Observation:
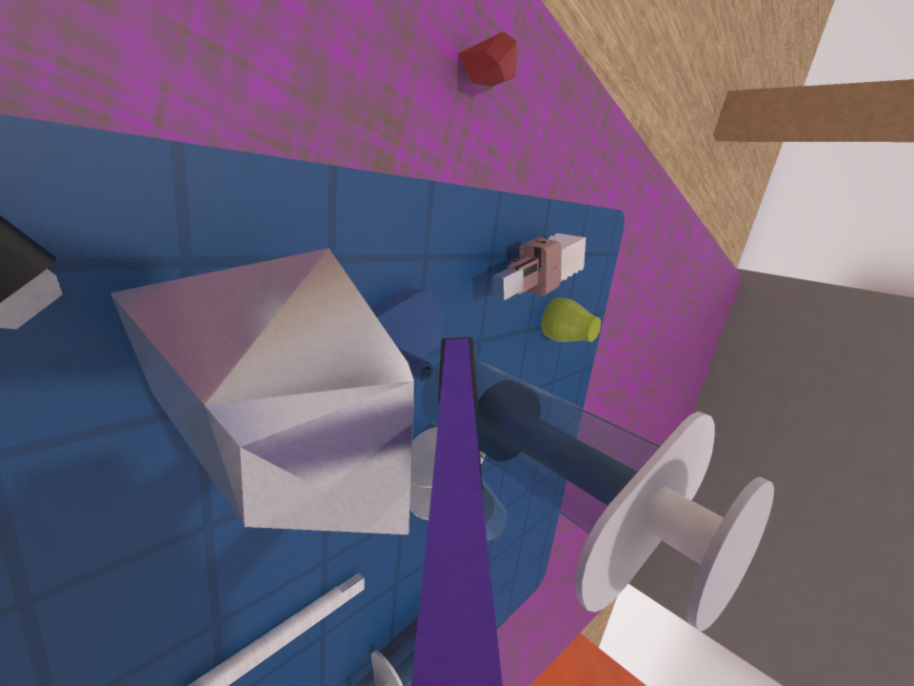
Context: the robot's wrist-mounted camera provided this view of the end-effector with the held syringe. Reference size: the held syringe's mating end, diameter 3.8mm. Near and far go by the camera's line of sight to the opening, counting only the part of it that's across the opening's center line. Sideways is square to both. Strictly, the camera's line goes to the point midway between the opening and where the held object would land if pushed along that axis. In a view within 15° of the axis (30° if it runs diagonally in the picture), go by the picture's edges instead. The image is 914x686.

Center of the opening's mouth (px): (426, 371)
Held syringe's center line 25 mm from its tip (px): (471, 400)
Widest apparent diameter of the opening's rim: 12 px
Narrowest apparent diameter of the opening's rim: 8 px
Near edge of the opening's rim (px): (422, 370)
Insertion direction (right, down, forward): [-0.72, -0.29, 0.63]
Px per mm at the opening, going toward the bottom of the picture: 2.9
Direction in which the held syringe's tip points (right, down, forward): [-0.62, -0.28, 0.74]
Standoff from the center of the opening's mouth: 0 mm
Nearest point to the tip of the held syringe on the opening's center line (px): (427, 372)
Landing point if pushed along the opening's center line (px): (424, 372)

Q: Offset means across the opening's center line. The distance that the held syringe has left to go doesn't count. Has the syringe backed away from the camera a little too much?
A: No

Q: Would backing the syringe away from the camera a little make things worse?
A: No

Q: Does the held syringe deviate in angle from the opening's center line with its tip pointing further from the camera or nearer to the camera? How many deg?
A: 8.4° further
